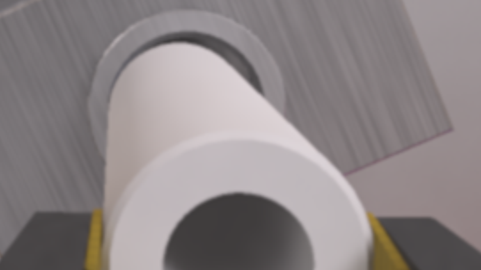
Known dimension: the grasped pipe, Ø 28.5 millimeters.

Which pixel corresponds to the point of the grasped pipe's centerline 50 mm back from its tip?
[192, 149]
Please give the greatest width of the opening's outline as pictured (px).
143 px
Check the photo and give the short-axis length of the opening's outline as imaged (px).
140 px
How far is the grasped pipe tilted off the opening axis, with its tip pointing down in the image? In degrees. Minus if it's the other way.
3
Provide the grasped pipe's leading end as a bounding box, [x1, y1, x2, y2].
[108, 43, 247, 181]
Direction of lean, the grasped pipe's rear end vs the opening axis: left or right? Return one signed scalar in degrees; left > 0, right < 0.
-1
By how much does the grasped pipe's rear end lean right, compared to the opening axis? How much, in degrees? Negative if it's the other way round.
1
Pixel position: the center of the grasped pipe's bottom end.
[178, 113]
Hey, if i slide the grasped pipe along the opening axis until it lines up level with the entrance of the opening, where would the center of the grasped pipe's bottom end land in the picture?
[177, 111]
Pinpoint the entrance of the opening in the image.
[186, 109]
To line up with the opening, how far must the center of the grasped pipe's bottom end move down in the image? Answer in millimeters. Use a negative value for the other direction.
-0.4
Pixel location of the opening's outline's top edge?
[187, 38]
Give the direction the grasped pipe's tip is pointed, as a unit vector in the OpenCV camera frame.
[0.01, -0.15, 0.99]
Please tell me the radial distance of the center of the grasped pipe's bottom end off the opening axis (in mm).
1.8 mm
